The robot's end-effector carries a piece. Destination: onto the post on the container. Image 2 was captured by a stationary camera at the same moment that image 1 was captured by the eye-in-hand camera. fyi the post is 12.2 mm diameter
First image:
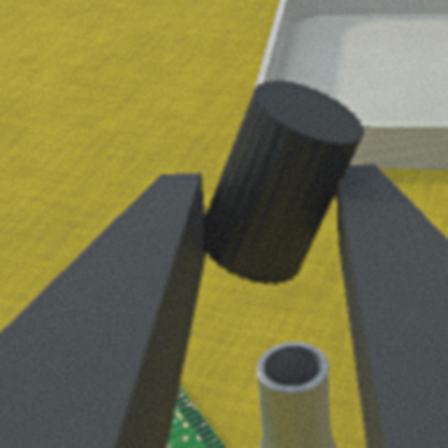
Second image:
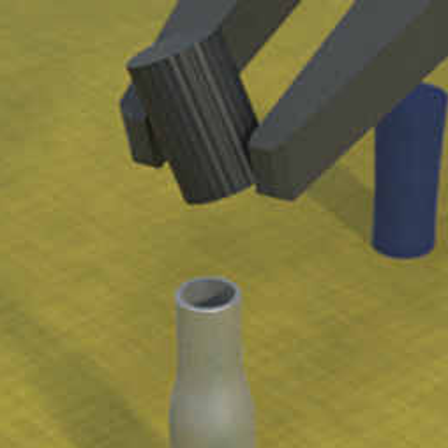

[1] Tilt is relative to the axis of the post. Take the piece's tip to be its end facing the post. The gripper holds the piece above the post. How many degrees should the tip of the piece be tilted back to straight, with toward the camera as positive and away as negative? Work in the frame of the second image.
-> -11.3°
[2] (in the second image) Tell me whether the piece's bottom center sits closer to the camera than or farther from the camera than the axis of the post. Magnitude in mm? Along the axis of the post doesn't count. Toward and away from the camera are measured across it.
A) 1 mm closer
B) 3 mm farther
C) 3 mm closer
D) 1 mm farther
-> C
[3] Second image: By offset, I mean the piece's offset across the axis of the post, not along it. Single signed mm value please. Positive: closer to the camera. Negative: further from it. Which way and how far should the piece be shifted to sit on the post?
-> -3
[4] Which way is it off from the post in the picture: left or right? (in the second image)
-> Right
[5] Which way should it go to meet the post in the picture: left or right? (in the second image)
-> Left
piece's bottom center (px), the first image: (250, 249)
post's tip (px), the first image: (292, 365)
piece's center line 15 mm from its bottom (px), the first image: (284, 170)
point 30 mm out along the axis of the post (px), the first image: (283, 219)
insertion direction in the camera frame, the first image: [0.04, 0.84, 0.54]
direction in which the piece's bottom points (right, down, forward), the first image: [-0.37, 0.81, 0.46]
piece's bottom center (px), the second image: (229, 181)
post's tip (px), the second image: (207, 293)
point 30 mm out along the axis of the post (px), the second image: (203, 144)
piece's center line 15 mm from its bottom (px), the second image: (196, 102)
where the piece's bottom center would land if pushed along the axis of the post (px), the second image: (232, 301)
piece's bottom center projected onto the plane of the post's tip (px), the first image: (260, 365)
